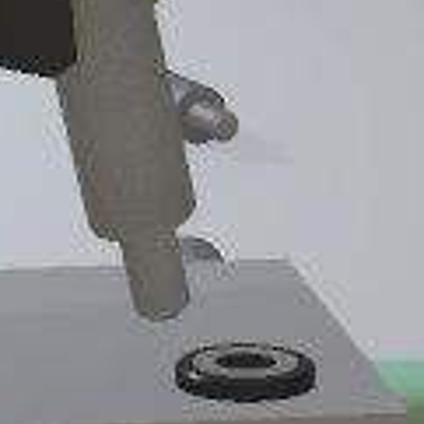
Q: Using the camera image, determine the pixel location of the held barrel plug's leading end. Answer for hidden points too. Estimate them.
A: (164, 309)
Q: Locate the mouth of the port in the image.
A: (245, 362)
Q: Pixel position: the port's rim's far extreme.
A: (245, 353)
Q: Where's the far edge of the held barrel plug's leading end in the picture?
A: (163, 299)
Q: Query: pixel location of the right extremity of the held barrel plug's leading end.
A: (183, 306)
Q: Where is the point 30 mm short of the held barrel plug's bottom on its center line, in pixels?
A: (101, 34)
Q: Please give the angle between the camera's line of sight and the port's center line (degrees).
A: 73.8°
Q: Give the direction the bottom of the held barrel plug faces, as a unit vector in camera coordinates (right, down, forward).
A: [0.24, 0.78, 0.58]
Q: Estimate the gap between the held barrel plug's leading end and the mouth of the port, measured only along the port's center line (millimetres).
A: 4.3 mm
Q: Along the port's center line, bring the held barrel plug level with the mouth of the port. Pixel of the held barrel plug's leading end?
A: (163, 353)
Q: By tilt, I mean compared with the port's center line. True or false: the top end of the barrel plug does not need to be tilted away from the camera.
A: False
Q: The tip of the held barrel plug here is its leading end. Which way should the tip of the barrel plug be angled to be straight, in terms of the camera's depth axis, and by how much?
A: Toward the camera, 17.3°
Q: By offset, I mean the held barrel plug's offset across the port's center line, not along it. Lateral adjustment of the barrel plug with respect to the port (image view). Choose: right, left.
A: Right
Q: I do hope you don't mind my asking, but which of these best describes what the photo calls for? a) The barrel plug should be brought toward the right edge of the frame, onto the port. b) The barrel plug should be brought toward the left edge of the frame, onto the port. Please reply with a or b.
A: a
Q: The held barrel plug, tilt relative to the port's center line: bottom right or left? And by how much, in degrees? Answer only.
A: right, 11.2°
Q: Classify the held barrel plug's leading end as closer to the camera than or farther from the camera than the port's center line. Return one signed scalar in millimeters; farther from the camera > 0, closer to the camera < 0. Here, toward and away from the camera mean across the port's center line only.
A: 2.7
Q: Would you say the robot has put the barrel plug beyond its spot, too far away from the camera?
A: Yes
